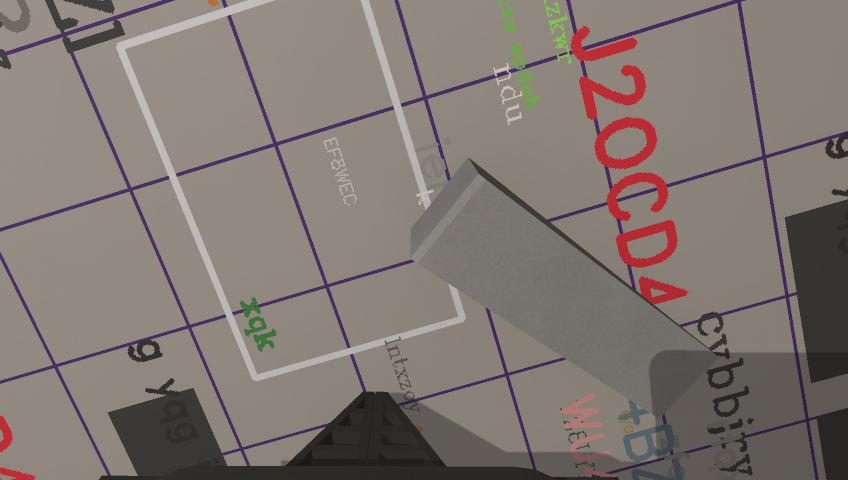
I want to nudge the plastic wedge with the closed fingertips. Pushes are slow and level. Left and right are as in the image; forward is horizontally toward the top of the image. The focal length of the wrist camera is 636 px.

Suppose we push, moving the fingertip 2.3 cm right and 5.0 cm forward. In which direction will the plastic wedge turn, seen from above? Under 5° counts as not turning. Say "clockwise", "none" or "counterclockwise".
clockwise

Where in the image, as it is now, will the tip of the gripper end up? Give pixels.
(462, 221)

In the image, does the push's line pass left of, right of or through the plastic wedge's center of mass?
Left of it

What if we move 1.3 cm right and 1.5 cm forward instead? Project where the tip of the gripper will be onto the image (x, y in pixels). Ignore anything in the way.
(424, 350)
